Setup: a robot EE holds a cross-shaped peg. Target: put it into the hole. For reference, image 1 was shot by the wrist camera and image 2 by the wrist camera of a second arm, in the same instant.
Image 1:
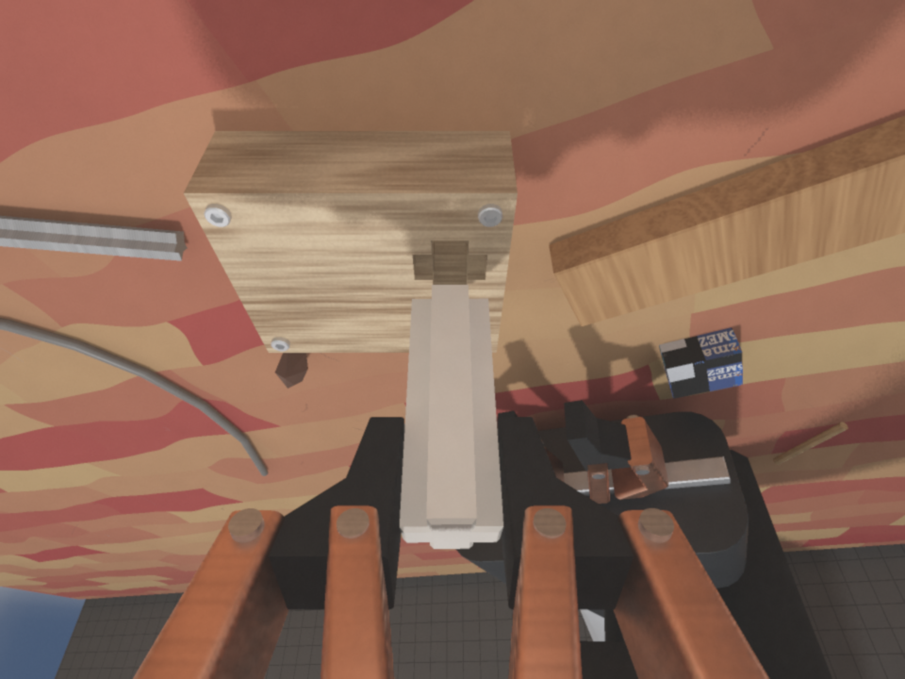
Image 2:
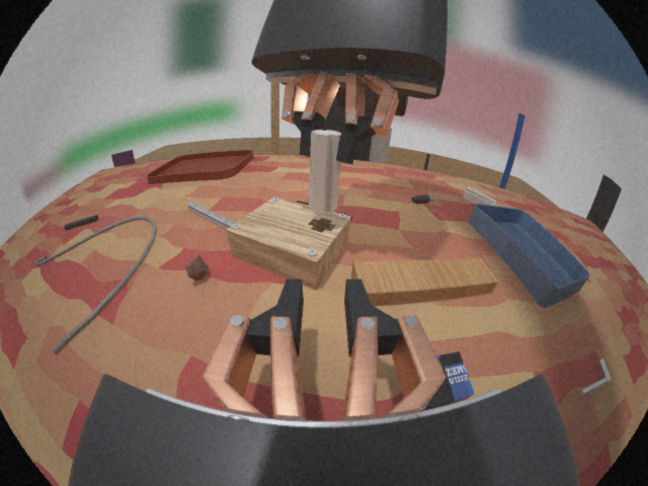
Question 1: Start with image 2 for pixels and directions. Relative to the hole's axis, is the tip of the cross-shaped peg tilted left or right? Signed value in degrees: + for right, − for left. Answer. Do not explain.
0

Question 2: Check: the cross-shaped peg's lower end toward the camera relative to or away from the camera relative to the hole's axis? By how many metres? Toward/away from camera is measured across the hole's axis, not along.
0.0000 m
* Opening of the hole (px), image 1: [449, 267]
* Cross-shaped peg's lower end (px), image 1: [450, 307]
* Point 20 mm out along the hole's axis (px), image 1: [449, 331]
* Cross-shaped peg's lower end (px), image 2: [322, 208]
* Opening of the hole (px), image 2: [321, 224]
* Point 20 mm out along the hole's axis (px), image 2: [323, 199]
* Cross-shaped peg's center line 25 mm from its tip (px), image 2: [324, 173]
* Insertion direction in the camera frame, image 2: [-0.05, 0.81, 0.59]
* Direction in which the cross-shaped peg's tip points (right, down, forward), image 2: [-0.06, 0.81, 0.59]
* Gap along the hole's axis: 0.0130 m
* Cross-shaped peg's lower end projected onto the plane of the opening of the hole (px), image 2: [321, 224]
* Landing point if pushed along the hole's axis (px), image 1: [450, 267]

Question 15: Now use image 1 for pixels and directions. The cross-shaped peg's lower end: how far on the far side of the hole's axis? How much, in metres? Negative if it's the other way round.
0.0000

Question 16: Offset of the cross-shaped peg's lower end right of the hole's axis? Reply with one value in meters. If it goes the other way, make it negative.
0.0001
